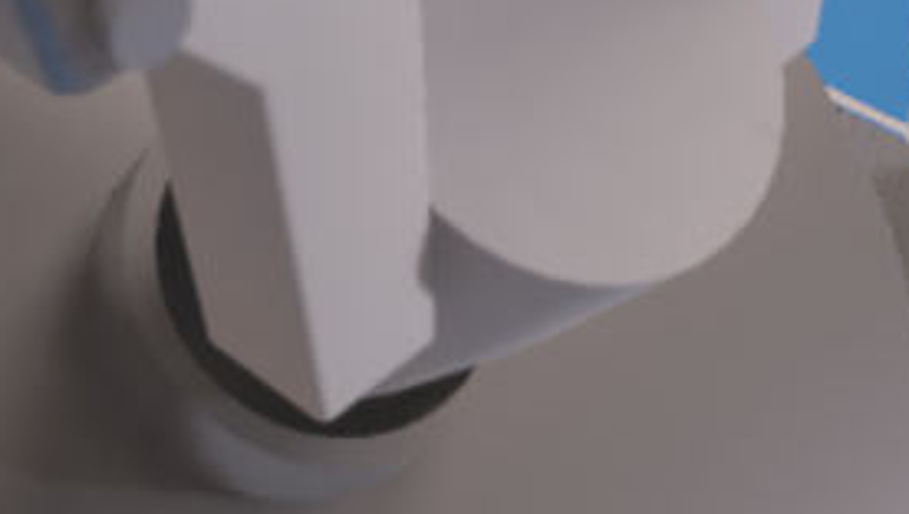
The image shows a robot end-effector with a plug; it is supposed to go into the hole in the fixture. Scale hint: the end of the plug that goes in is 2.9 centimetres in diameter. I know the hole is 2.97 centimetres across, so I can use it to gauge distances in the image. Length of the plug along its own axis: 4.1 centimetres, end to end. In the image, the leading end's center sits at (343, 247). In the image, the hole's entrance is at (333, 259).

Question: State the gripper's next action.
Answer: It's lined up and straight, so slide it straight in.
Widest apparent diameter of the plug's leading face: 306 px
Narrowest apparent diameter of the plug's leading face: 271 px
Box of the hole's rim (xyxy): [156, 89, 498, 437]
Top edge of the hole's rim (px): (339, 92)
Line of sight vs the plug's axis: 28 degrees
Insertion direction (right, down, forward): [-0.43, 0.33, 0.84]
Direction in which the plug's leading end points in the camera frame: [-0.43, 0.33, 0.84]
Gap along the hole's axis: 2.7 mm
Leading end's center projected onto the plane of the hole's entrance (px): (331, 257)
